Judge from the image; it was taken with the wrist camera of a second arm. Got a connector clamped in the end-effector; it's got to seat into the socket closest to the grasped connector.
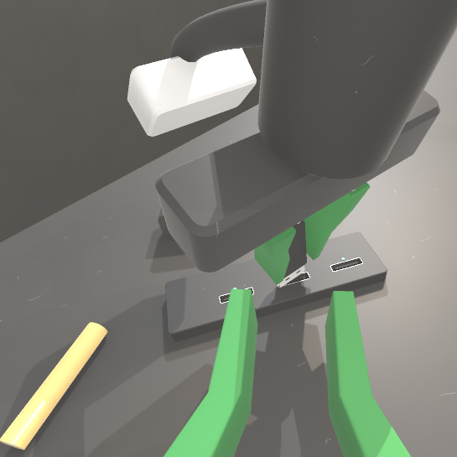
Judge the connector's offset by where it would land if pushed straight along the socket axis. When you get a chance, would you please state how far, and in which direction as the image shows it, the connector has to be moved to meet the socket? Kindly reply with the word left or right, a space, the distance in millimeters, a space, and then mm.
right 1 mm

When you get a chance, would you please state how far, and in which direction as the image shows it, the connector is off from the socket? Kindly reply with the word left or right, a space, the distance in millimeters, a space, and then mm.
left 1 mm

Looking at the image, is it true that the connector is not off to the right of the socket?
Yes

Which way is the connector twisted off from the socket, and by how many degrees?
Counterclockwise, 23.1°

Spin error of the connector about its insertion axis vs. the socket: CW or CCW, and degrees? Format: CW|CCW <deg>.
CCW 23.1

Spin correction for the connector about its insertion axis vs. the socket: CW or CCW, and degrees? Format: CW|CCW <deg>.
CW 23.1
